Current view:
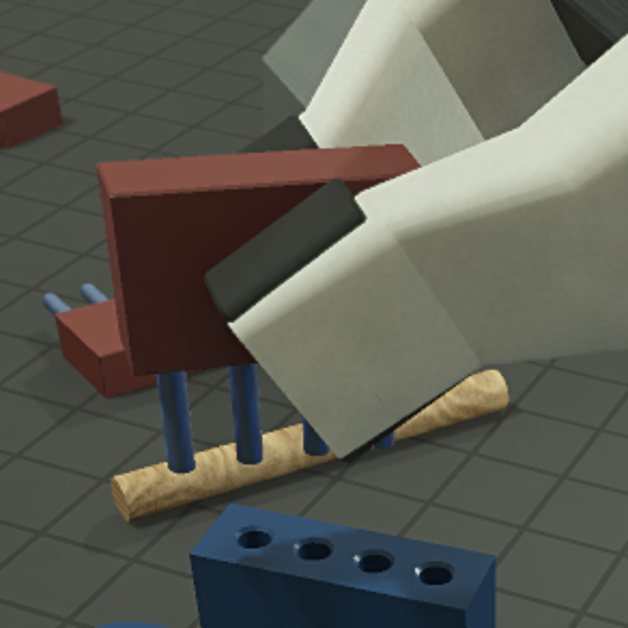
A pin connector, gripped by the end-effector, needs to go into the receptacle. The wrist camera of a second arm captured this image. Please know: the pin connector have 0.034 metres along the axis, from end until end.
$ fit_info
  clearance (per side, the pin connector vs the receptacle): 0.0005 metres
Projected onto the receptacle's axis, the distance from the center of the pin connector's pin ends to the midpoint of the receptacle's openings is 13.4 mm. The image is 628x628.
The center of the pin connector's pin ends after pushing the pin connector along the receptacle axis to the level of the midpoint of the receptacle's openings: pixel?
(293, 547)

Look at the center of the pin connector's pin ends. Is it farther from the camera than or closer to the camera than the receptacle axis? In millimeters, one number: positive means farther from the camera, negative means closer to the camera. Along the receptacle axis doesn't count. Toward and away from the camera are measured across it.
2.3

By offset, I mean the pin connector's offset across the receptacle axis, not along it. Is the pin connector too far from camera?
Yes

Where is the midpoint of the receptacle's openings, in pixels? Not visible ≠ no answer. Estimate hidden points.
(343, 554)

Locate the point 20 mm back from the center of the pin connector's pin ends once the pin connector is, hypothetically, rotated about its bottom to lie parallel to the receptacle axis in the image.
(267, 296)

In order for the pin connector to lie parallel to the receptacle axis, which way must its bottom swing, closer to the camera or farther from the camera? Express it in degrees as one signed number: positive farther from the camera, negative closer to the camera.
2

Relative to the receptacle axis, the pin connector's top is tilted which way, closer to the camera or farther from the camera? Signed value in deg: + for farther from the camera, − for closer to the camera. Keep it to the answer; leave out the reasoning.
2

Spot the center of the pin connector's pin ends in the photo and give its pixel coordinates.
(283, 454)

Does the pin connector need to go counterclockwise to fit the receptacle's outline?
No

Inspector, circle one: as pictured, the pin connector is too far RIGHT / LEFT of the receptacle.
Left

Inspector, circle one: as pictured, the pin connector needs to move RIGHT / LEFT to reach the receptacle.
Right

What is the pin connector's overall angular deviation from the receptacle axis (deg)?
2
